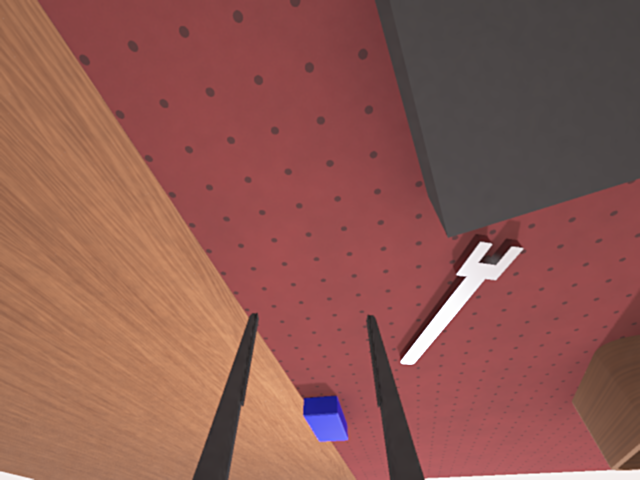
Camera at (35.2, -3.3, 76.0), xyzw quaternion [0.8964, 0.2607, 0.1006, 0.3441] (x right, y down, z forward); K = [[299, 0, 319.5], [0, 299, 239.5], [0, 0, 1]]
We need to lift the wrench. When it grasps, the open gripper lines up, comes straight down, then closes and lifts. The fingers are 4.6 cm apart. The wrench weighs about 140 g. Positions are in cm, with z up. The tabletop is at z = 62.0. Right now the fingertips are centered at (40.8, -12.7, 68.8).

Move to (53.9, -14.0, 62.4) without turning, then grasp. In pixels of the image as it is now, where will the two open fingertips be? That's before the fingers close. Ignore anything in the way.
(421, 305) and (480, 306)

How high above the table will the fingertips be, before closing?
0.4 cm

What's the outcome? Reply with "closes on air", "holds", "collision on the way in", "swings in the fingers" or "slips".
holds
